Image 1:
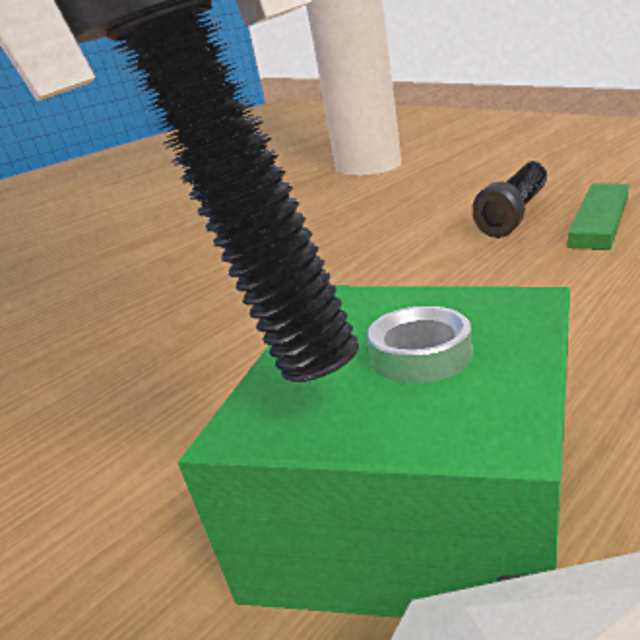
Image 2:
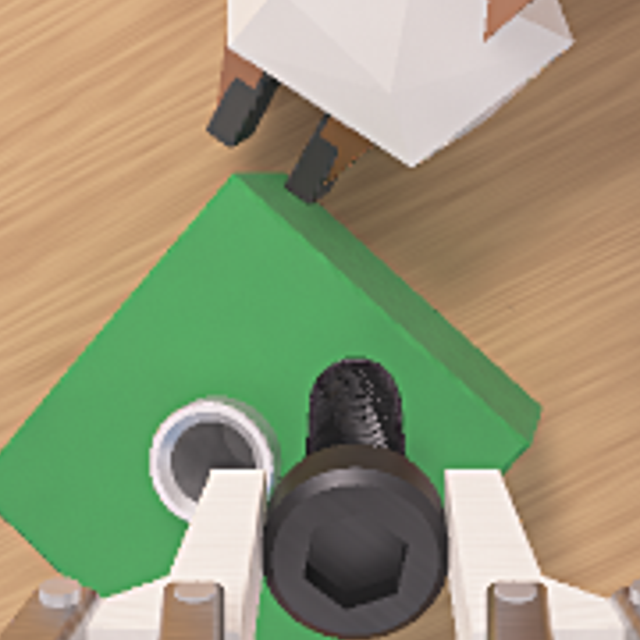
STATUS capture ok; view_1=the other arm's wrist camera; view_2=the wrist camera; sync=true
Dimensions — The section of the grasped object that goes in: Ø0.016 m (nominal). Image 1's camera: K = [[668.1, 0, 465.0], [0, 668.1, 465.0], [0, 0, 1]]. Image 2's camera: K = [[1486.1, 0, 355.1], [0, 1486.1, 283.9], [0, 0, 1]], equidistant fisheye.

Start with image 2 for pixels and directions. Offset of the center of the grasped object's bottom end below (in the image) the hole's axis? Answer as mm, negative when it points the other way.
-14
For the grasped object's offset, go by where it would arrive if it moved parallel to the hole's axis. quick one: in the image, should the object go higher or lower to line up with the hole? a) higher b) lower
b
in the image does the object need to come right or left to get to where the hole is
left
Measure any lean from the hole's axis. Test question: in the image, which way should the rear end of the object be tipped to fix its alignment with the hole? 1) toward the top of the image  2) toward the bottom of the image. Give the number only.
1
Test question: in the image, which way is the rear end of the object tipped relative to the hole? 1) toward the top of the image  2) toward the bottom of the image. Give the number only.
2
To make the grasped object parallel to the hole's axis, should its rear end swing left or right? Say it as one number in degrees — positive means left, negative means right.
10
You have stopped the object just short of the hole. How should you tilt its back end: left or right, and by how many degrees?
Left, 10°
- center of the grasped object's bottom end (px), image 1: x=321, y=361
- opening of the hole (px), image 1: x=418, y=327
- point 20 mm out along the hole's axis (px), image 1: x=408, y=240
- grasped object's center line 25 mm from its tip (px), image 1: x=260, y=231
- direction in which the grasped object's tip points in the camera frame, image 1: [0.29, 0.78, 0.56]
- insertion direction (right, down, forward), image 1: [0.06, 0.78, 0.62]
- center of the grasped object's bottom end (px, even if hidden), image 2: x=355, y=399
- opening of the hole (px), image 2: x=209, y=466
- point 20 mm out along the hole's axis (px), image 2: x=178, y=489
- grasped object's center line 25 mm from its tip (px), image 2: x=355, y=449
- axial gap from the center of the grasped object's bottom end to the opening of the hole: 8 mm
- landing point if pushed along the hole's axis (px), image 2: x=363, y=392
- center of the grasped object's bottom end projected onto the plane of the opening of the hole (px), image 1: x=329, y=397
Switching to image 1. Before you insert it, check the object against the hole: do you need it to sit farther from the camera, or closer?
Farther
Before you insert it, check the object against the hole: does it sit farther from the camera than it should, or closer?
Closer
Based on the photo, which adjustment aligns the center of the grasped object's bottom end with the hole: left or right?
right
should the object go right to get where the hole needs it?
yes
